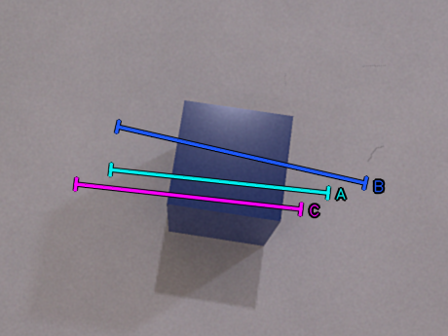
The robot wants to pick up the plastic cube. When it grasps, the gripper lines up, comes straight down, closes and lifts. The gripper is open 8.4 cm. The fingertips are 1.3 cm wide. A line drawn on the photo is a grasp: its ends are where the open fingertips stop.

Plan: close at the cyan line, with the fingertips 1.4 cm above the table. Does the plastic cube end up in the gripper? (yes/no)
yes
